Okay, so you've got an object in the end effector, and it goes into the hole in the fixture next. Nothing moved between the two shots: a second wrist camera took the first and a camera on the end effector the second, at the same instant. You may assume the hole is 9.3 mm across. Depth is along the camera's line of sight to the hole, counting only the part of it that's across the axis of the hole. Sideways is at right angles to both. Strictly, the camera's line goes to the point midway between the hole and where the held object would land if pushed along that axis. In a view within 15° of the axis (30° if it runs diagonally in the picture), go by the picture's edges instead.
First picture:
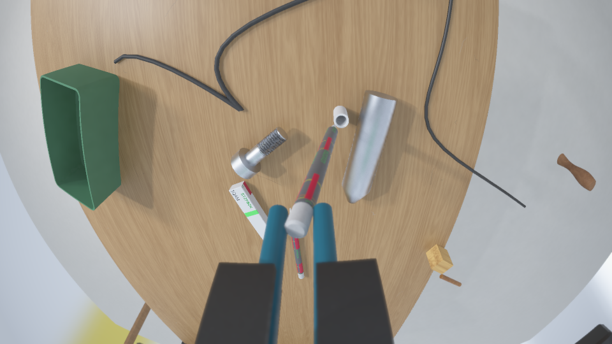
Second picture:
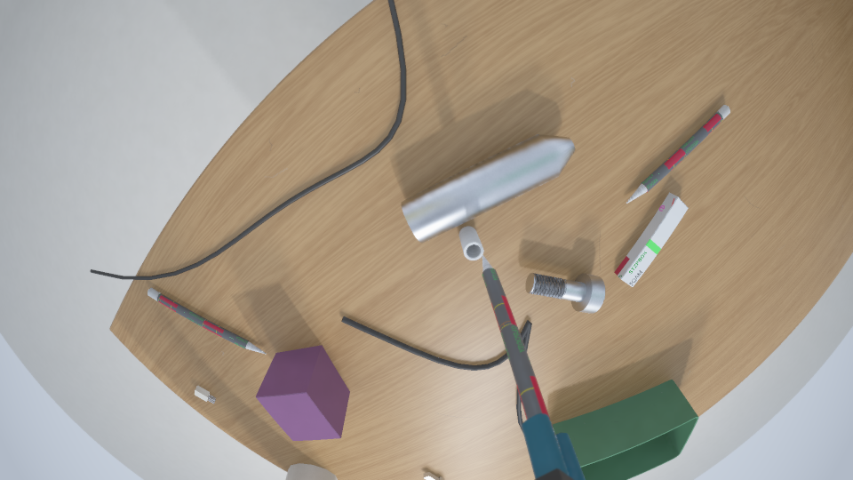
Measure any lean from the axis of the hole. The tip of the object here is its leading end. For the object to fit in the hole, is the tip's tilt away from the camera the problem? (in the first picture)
Yes

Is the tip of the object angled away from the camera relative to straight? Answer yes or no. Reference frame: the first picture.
yes

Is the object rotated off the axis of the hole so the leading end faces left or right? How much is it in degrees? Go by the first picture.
7 degrees right

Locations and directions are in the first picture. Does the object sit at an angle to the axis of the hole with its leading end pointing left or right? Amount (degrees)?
7 degrees right

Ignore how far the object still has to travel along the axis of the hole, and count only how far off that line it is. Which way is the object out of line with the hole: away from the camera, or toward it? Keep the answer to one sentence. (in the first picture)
It is out of line away from the camera.

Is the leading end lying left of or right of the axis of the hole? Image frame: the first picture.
left
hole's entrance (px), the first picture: (341, 120)
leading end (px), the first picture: (334, 124)
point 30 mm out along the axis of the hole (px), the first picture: (343, 133)
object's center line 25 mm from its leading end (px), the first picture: (331, 133)
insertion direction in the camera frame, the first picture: [0.09, -0.49, 0.86]
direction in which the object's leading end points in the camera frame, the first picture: [0.21, -0.45, 0.87]
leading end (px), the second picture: (482, 255)
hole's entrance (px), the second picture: (473, 251)
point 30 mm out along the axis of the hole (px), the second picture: (481, 274)
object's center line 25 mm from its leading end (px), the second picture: (491, 279)
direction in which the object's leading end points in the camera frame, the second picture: [-0.06, -0.50, 0.86]
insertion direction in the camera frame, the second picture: [-0.02, -0.40, 0.92]
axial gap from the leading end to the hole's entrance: 1 mm
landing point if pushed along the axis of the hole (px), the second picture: (482, 254)
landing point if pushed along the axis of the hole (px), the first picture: (334, 124)
